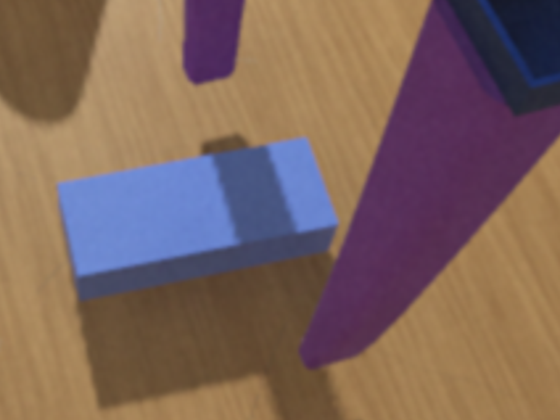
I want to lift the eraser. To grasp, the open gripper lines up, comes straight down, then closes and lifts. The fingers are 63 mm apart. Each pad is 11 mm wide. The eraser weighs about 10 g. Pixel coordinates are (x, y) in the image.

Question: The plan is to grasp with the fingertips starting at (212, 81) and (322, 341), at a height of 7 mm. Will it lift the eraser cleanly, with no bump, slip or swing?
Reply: Yes
